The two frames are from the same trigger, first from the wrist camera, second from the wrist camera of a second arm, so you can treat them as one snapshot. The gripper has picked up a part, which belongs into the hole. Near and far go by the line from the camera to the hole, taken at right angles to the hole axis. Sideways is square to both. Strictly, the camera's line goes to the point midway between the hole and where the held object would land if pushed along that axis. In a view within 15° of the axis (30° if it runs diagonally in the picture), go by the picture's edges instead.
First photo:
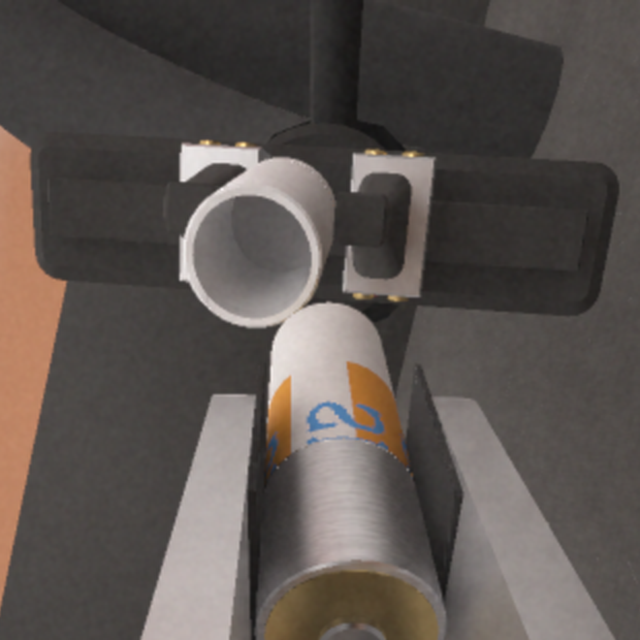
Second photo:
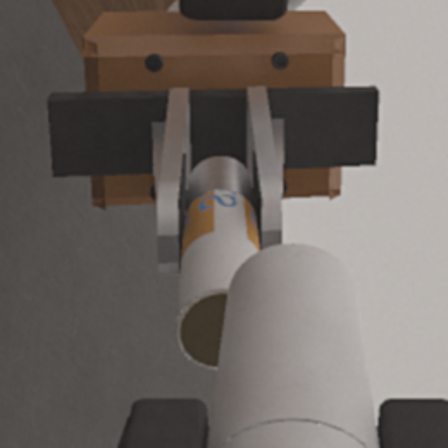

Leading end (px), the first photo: (326, 355)
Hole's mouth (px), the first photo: (251, 259)
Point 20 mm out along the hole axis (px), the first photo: (221, 300)
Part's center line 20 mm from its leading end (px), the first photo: (333, 432)
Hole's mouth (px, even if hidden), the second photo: (292, 296)
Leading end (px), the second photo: (222, 331)
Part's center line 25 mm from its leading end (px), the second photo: (220, 244)
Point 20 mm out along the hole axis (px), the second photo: (292, 215)
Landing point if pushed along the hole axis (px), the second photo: (218, 355)
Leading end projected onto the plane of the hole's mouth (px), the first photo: (329, 343)

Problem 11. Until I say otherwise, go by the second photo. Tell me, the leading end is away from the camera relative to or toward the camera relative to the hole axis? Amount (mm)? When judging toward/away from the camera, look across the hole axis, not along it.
Away, 11.2 mm

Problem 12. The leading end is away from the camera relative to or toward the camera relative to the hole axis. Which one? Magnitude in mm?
Away, 11.2 mm

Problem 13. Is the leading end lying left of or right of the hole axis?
Left

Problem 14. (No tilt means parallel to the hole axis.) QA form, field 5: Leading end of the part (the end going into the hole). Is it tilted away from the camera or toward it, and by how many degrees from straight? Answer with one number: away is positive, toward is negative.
-5.5°

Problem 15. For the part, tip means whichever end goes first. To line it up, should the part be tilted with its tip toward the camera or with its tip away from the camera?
Tilt it 5.5° with its tip away from the camera.

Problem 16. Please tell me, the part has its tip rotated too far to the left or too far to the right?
Too far to the right.

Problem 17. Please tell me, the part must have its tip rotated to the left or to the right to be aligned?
To the left.

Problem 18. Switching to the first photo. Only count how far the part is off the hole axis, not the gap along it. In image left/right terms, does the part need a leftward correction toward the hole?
Yes

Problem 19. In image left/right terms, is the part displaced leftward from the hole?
No
